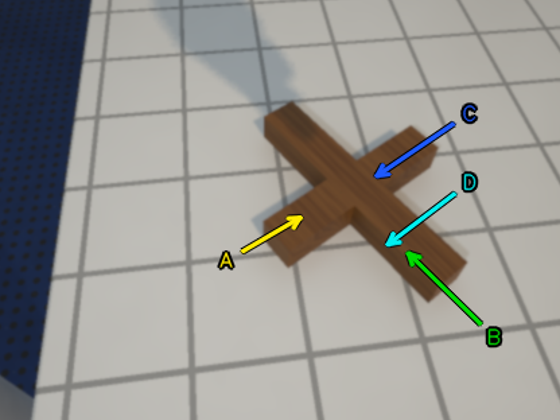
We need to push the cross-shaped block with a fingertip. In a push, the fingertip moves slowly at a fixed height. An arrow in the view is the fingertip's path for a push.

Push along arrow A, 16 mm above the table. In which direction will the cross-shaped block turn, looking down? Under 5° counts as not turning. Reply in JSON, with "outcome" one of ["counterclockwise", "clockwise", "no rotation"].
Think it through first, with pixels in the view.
The push goes from [242, 251] to [300, 217].
In the view, it goes mostly right.
The center of mass is at [353, 192]. Projected to the push's height, it's at [354, 186].
The push's line passes through the center of mass.
Pushing right, through the center of mass, slides it with almost no turn.
Answer: {"outcome": "no rotation"}
